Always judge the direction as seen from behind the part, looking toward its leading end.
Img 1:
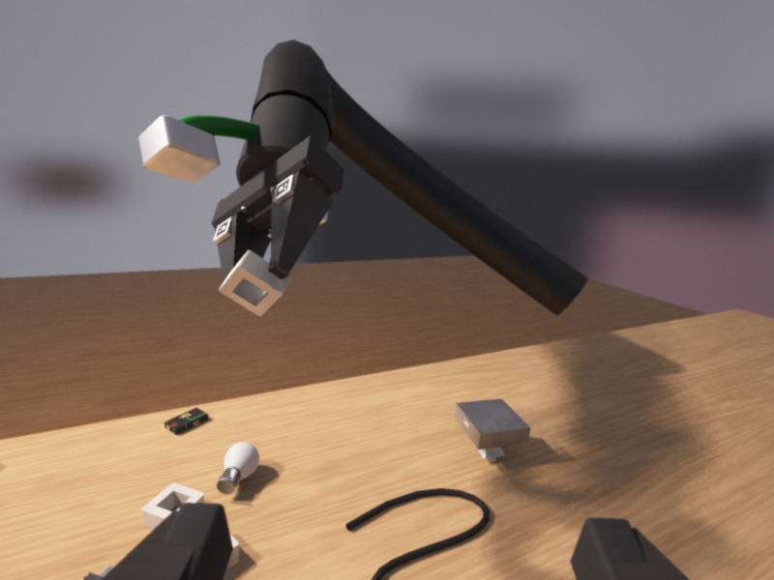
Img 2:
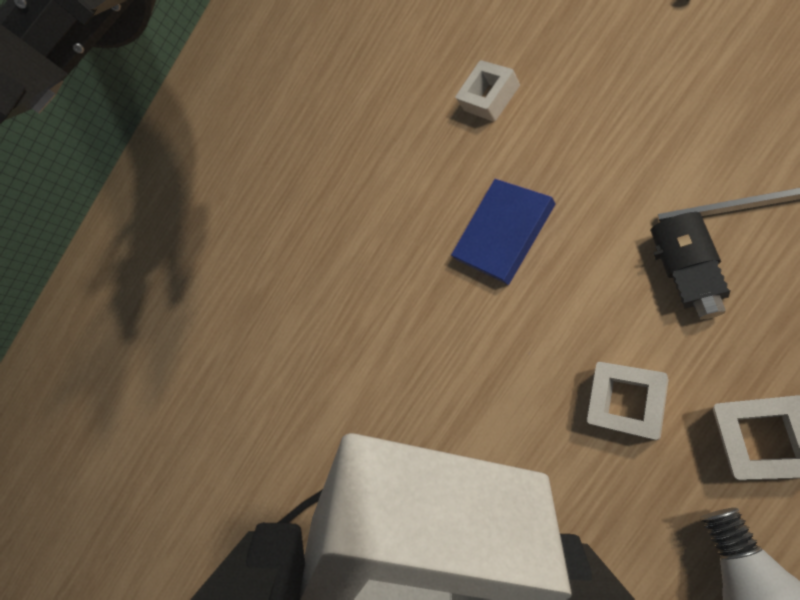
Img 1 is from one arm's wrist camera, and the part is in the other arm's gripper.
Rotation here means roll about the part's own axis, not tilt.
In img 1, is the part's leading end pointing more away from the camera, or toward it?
Toward

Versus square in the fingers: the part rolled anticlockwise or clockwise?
Clockwise
